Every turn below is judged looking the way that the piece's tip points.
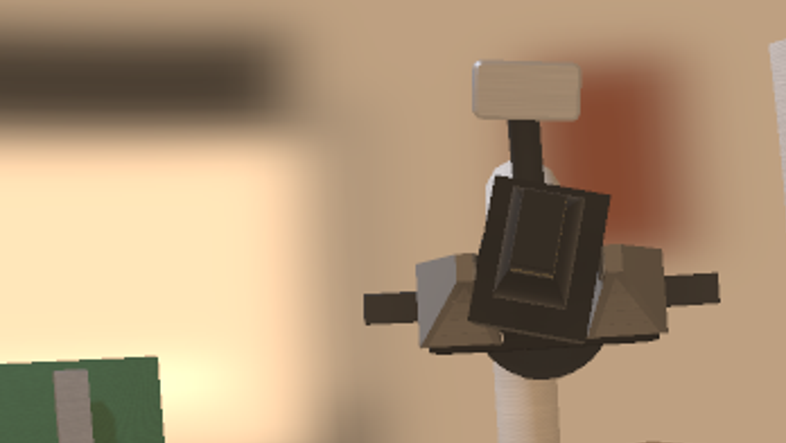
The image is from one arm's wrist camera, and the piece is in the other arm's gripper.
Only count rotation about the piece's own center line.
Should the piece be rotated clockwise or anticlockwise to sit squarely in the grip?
clockwise
